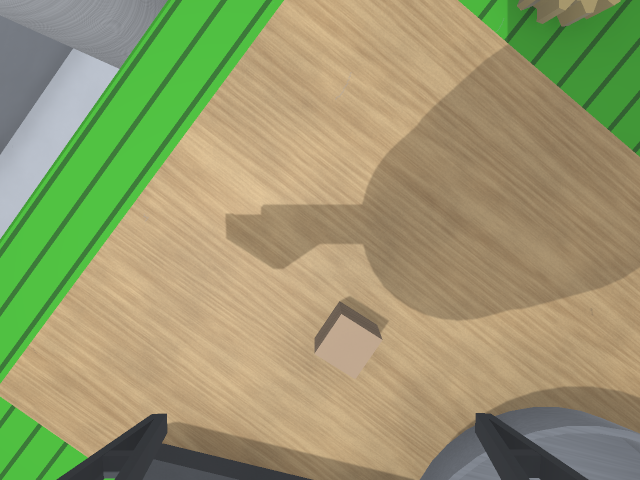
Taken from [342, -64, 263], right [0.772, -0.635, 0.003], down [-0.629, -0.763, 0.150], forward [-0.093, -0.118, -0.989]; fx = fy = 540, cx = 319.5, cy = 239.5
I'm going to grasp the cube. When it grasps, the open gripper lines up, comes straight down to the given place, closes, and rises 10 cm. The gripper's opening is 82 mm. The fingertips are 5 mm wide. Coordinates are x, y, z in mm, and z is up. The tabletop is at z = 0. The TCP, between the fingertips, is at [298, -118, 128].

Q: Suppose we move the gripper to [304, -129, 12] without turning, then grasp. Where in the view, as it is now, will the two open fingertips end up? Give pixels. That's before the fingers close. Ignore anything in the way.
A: [259, 314] and [430, 314]

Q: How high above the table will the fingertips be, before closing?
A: 12 mm

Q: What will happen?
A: It slips out as the fingers close.

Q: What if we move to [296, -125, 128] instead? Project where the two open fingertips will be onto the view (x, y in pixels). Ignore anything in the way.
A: [178, 446] and [484, 445]
